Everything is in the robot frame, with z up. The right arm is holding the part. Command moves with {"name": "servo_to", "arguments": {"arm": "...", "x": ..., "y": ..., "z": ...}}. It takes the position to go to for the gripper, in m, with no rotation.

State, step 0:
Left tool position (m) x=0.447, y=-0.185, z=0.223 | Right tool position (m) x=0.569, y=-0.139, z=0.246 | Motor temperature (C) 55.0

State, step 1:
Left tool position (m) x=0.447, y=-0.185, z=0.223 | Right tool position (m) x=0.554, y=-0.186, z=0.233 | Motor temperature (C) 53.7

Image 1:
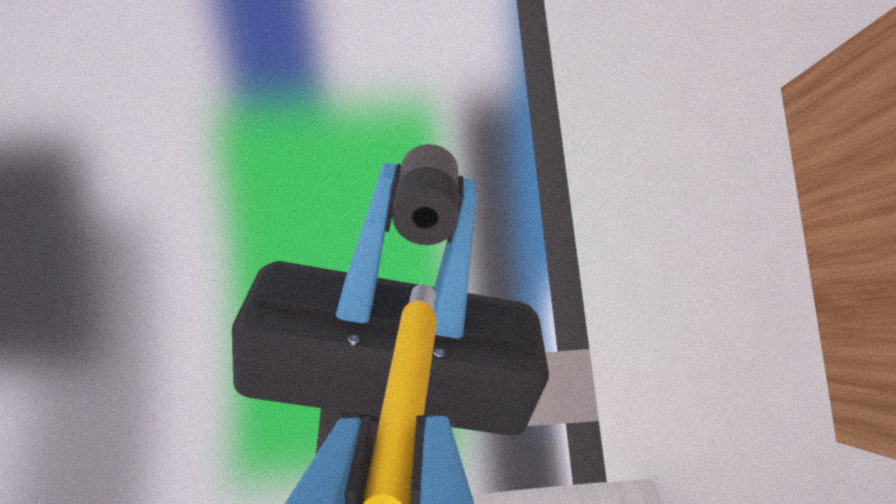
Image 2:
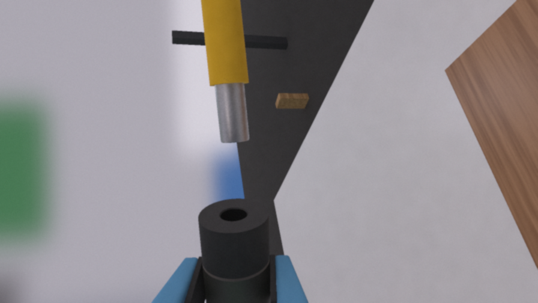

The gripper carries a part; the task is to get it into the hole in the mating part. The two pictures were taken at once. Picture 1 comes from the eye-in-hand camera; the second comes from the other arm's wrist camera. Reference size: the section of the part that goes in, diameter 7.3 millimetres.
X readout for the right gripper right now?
0.554 m
